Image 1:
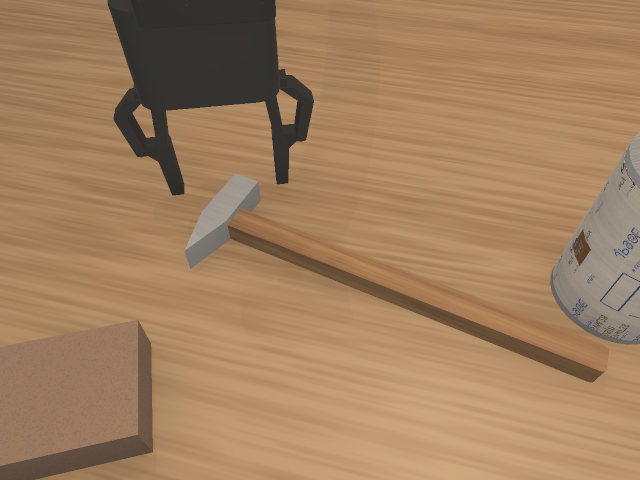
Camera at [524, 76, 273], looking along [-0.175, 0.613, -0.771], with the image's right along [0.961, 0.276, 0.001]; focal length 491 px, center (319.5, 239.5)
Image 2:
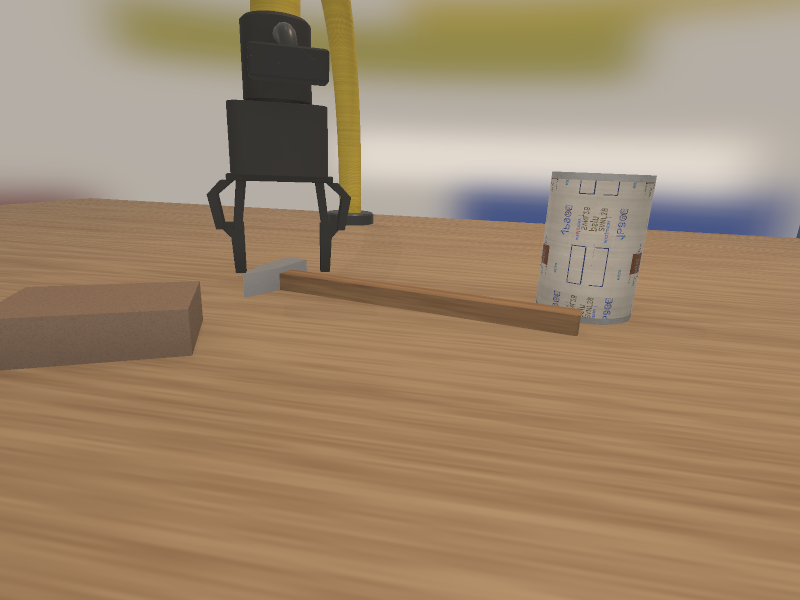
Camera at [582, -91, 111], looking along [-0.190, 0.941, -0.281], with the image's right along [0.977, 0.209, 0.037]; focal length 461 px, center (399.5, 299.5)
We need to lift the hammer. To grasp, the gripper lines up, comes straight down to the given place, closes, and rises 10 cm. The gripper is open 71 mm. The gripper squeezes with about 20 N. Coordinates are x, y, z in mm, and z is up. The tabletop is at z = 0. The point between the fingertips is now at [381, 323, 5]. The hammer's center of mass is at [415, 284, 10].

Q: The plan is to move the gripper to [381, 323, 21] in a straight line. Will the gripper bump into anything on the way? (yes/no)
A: no
